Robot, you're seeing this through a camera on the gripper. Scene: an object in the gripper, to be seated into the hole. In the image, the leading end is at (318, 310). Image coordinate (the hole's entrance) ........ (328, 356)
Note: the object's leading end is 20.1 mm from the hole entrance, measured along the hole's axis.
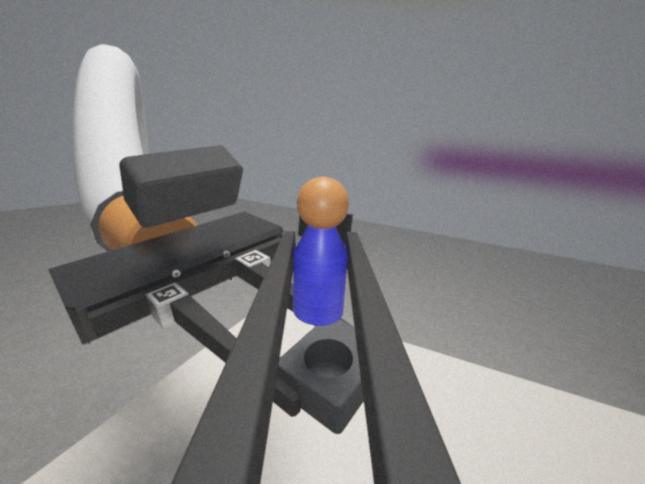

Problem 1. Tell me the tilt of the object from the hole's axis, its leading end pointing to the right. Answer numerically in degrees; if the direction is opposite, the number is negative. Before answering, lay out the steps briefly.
Leading end at (318, 310)
50 mm back along its center line: (323, 180)
If it were straight, that would be at (319, 183)
The difference has a component of 3.9 px to the right
At about 3.16 px/mm, that's 3.9 / 3.16 = 1.2 mm
Its tail end leans asin(1.2 / 50) = 1° that way, so its leading end points to the left
So: -1
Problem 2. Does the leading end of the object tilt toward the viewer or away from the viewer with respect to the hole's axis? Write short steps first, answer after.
If it were straight, the object would be seen about 51° from end-on
It's seen about 55° from end-on
Its tail end leans 55 - 51 = 4° away from the viewer, so its leading end points toward the viewer
So: toward
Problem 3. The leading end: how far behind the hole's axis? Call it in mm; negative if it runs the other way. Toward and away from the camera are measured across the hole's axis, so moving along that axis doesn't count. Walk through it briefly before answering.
Leading end at (318, 310), hole at (328, 356)
Gap along the axis ≈ 20.1 mm
Pushed straight in, it lands at (317, 349)
Its miss has a component of 7.2 px away from the viewer
Scale that way ≈ 1.9 px/mm
Offset = 7.2 / 1.9 = 3.8 mm
So: 3.8
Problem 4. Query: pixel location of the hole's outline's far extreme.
(328, 338)
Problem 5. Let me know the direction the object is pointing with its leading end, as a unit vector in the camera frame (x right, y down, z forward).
[-0.04, 0.93, 0.37]
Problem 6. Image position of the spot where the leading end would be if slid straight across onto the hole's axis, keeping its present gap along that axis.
(329, 317)
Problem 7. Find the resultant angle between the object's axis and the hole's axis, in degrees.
5
